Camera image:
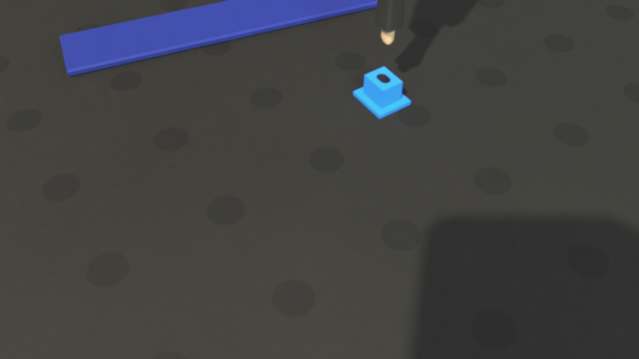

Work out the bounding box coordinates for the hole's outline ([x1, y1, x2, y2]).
[376, 73, 390, 83]
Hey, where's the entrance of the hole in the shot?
(383, 78)
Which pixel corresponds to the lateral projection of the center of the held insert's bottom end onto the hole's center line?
(387, 41)
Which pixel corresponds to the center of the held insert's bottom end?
(387, 41)
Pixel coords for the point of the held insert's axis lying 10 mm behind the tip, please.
(390, 7)
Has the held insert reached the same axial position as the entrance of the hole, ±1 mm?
No
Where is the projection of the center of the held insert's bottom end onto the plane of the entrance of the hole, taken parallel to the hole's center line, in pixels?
(383, 78)
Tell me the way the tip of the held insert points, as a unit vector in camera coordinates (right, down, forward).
[0.00, 0.68, 0.74]
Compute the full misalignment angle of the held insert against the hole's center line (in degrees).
0°
